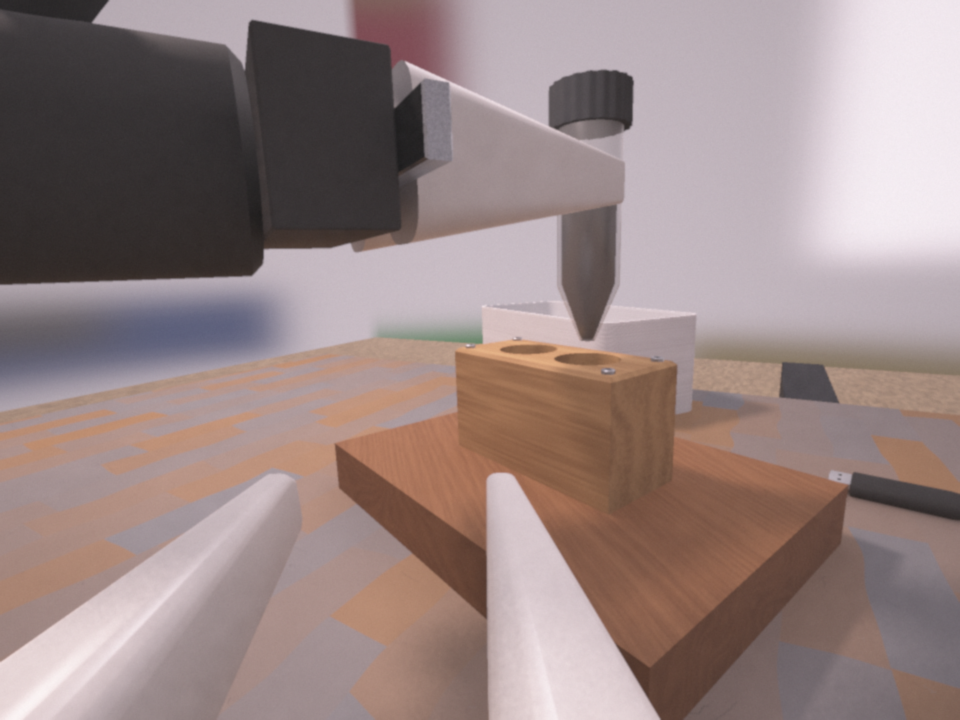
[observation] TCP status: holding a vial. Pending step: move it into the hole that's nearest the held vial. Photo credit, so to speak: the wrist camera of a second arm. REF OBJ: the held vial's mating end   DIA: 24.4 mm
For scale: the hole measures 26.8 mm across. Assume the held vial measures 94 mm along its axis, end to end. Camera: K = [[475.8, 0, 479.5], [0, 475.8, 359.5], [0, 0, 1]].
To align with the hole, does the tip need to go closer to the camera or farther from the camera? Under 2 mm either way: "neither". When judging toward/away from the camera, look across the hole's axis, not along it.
neither
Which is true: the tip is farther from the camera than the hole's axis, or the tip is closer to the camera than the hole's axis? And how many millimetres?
0 mm
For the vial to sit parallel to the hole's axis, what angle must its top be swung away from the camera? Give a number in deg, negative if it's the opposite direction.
0.0
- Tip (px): [587, 340]
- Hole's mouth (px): [587, 358]
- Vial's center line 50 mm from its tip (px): [588, 211]
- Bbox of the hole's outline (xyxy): [554, 352, 621, 365]
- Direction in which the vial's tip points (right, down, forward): [0.03, 0.98, 0.19]
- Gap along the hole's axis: 8 mm
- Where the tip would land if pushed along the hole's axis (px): [587, 358]
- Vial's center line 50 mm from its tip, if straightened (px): [588, 211]
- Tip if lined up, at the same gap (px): [587, 340]
